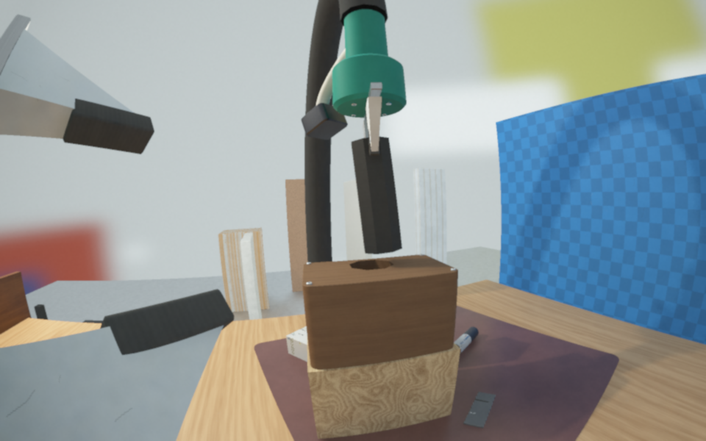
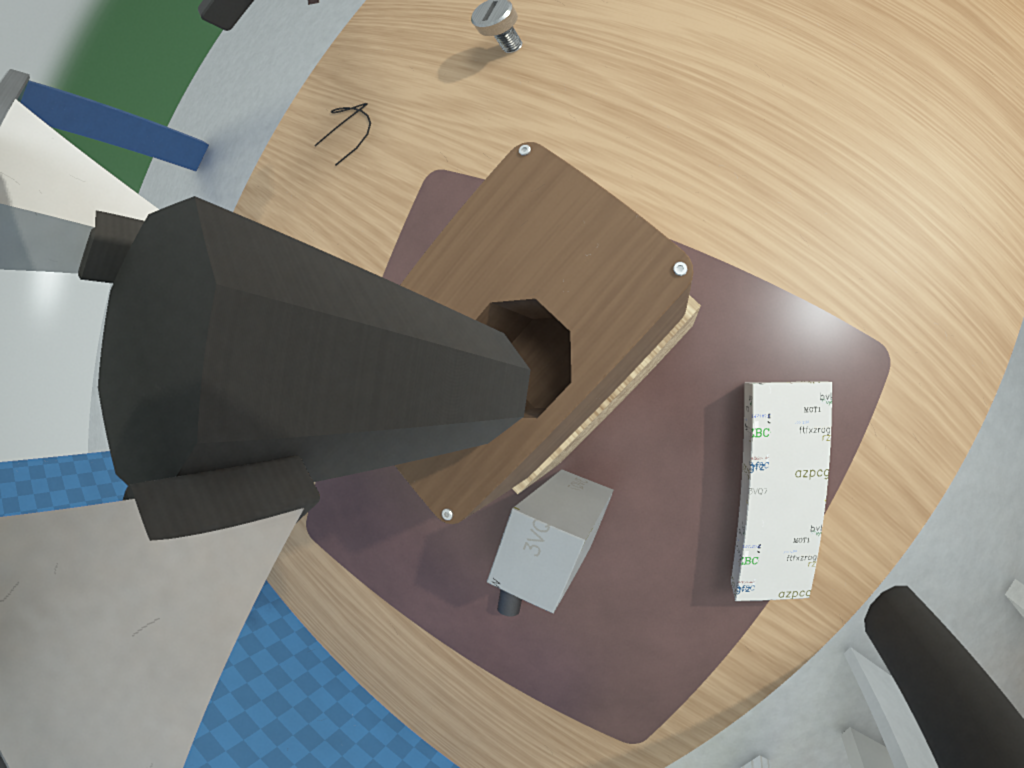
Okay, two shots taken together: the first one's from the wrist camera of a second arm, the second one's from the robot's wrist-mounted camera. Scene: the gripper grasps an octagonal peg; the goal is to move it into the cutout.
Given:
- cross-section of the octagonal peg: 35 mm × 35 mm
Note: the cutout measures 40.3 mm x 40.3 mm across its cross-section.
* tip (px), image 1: (382, 249)
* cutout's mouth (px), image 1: (371, 264)
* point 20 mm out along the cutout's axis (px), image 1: (370, 243)
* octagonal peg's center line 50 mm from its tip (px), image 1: (376, 197)
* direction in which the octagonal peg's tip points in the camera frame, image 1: [0.12, 0.99, 0.09]
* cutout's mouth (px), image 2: (513, 358)
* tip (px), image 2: (474, 385)
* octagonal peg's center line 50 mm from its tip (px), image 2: (383, 375)
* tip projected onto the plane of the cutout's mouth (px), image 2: (491, 384)
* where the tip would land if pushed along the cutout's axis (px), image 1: (383, 263)

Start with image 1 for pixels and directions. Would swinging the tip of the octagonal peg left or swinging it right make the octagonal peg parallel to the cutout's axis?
left

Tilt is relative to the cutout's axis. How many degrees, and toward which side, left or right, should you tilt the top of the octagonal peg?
5 degrees, right

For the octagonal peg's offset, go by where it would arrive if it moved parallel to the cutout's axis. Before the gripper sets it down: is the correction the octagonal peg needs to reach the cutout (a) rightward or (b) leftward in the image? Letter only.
b

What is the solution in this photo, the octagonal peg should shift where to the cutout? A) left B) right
A

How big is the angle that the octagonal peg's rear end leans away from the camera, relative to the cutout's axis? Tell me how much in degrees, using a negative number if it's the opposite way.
-1

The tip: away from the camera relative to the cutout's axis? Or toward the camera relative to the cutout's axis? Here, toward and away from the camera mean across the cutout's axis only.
away

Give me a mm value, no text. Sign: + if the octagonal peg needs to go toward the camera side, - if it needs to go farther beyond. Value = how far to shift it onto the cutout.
3.2

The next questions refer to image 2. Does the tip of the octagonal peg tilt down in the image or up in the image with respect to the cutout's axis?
down

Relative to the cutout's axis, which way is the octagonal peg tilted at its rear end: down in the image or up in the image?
up

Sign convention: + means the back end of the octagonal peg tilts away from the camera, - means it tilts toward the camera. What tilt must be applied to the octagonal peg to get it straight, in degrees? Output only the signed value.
+3

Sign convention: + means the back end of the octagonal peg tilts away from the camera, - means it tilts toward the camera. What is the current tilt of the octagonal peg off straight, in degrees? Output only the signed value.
-3
